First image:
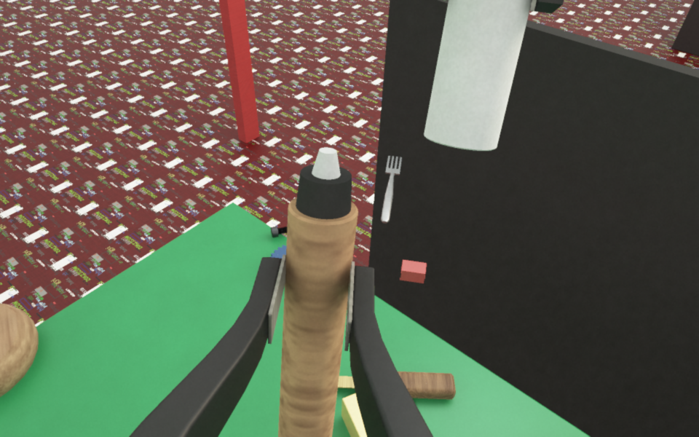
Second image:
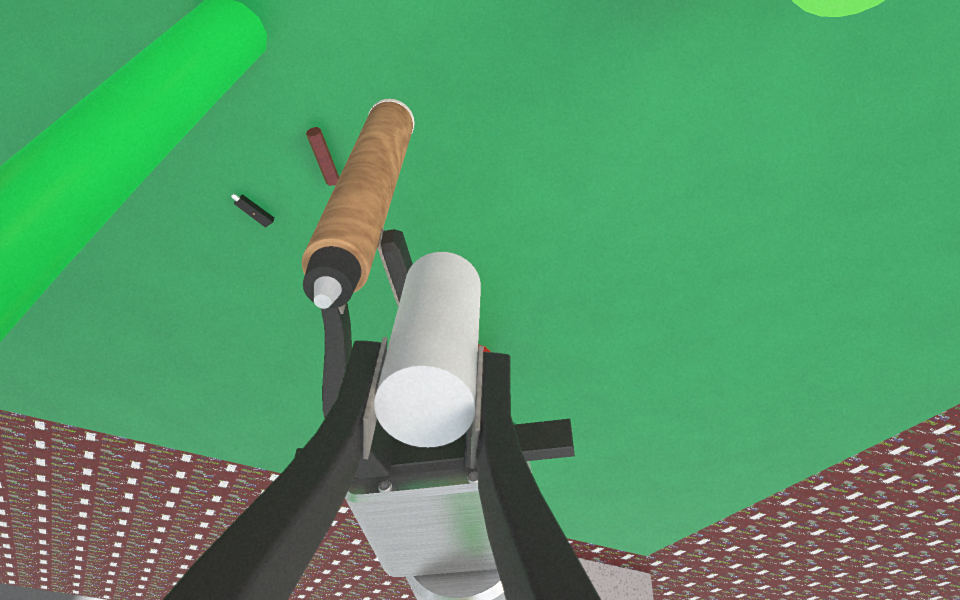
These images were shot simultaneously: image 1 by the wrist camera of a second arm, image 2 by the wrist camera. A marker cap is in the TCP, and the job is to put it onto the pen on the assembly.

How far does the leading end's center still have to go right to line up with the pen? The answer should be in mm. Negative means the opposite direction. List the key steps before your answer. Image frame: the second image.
Leading end at [443, 285], pen at [322, 301]
Gap along the axis ≈ 4.7 mm
Pushed straight on, it lands at [444, 274]
Its miss has a component of 111.1 px right
Scale that way ≈ 4.14 px/mm
Offset = 111.1 / 4.14 = 26.8 mm
Answer: -26.8
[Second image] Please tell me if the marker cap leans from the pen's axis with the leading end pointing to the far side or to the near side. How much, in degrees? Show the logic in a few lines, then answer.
If it were straight, the marker cap would be seen about 34° from end-on
It's seen about 28° from end-on
Its rear end leans 34 - 28 = 6° to the near side, so its leading end points to the far side
Answer: far side, 6 degrees
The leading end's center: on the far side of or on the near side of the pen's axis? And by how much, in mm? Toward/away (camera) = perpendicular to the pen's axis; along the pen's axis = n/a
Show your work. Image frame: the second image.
The second image: leading end at [443, 285], pen at [322, 301]
The first image: leading end at [459, 141], pen at [328, 150]
Let g be the gap along the axis, d the offset away from the second image's camera, and s the offset to the right in the second image
s ≈ 26.8 mm
In the second image it looks -13.1 mm out along the axis: 0.61 g + 0.78 d - 0.1 s = -13.1
In the first image it looks 5.0 mm out along the axis: 0.94 g - 0.3 d - 0.17 s = 5.0
Solving: g = 4.7 mm, d = -17.1 mm
Answer: near side, 17.1 mm
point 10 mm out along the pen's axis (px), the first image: [331, 109]
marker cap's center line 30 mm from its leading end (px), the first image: [487, 9]
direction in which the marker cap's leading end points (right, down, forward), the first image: [-0.13, 0.92, 0.36]
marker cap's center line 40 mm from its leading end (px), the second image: [428, 385]
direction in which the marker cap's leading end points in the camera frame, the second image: [0.02, -0.48, 0.88]
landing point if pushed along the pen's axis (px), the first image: [455, 159]
